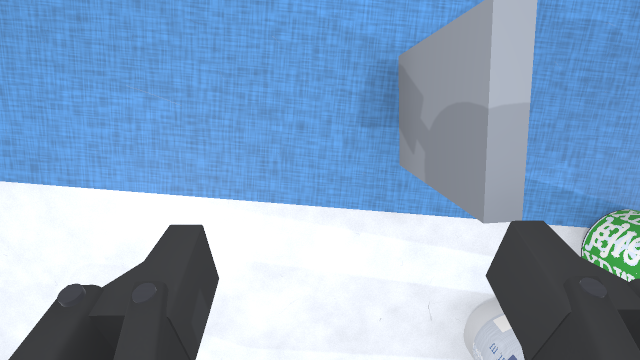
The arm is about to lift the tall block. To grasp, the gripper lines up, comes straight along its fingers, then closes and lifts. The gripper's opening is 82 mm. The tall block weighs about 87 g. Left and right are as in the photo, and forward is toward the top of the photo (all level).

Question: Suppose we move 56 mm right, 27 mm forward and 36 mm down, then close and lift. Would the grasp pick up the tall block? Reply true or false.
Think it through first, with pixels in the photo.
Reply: Open fingertips: [384, 146] and [601, 144]
Their height above the table: 91 mm
Way in: clear.
The fingers overlap it by 30 mm from their tips.
Width at the pads: 15 mm
Once gripped, the pads press on it about 5° from head-on.
Weight: about 87 g
Center of mass: [441, 113]
The pads can hold that.
Answer: true
